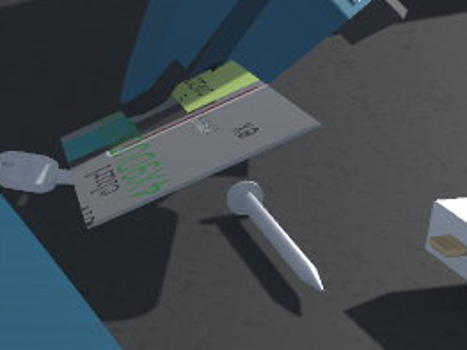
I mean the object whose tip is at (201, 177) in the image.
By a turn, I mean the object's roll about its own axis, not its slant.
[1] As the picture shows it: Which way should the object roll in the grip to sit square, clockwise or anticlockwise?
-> anticlockwise

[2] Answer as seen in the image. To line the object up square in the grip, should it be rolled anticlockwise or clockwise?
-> anticlockwise

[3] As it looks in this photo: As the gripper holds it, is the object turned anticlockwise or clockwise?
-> clockwise
